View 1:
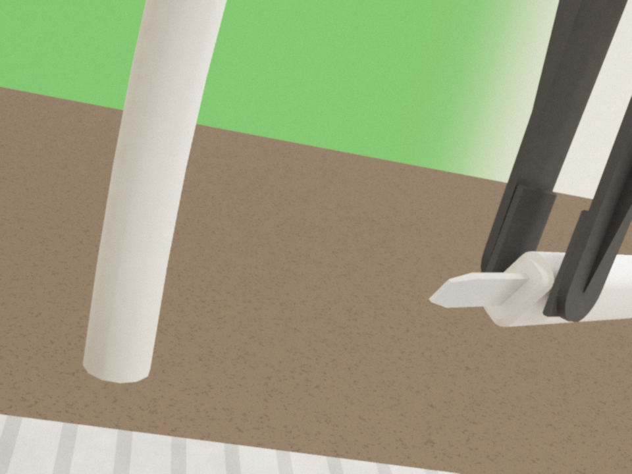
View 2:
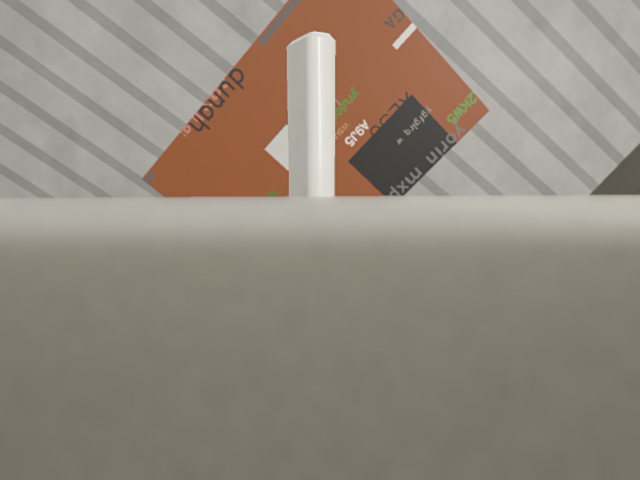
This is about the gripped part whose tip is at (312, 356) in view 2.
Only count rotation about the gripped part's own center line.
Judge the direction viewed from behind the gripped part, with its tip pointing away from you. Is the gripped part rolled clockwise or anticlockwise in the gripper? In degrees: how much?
Anticlockwise, 28.3°
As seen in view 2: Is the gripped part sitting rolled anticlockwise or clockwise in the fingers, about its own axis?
Anticlockwise
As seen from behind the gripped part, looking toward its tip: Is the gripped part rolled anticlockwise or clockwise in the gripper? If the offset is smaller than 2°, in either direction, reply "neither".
Anticlockwise
